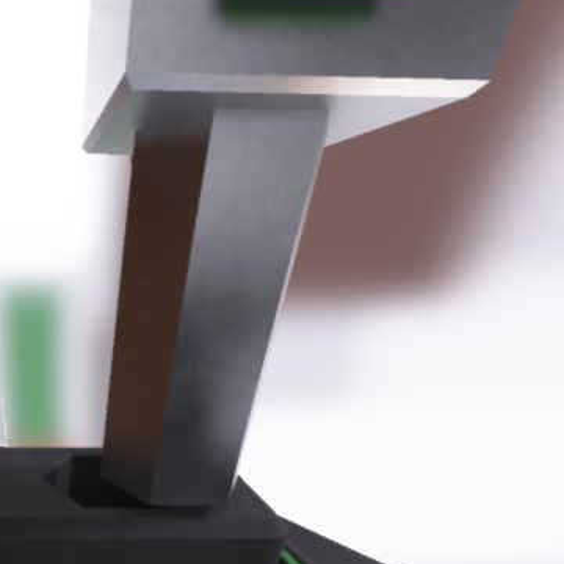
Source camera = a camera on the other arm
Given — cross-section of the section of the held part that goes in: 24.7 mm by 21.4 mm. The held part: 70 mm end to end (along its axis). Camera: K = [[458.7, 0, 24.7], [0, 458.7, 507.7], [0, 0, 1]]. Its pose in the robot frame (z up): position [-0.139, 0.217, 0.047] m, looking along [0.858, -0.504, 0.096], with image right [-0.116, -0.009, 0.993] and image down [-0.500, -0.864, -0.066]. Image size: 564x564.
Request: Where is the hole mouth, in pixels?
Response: [113, 477]
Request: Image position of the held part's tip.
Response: [168, 476]
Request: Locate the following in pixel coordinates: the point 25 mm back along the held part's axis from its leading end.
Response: [196, 327]
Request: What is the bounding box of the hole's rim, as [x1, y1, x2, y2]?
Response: [46, 453, 182, 507]
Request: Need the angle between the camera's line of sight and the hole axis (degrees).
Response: 65
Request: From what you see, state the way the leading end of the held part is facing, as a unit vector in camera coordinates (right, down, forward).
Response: [-0.01, 0.87, 0.48]
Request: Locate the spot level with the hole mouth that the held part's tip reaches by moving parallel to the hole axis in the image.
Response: [166, 487]
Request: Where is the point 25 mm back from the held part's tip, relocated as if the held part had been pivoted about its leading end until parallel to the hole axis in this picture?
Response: [196, 327]
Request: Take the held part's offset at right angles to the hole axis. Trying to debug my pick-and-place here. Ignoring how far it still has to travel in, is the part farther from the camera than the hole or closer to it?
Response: Closer
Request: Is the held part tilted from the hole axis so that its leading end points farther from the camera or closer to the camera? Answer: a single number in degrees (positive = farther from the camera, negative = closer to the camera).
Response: 0
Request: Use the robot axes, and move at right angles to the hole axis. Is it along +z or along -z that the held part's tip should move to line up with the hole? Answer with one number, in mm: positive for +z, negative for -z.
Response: -8
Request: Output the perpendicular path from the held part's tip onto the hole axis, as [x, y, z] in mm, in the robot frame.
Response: [5.3, 0.1, -8.3]
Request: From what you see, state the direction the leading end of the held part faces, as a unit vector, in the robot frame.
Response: [-0.02, -1.00, -0.03]
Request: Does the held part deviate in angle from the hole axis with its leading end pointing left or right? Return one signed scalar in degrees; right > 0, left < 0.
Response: 0
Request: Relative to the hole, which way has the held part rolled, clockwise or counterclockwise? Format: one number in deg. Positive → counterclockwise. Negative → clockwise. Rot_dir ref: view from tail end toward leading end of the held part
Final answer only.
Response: 0
